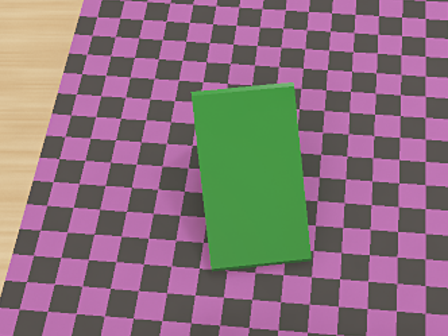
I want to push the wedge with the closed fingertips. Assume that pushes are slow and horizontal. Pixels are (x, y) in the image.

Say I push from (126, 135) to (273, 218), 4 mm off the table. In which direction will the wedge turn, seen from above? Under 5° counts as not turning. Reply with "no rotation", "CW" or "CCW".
CCW
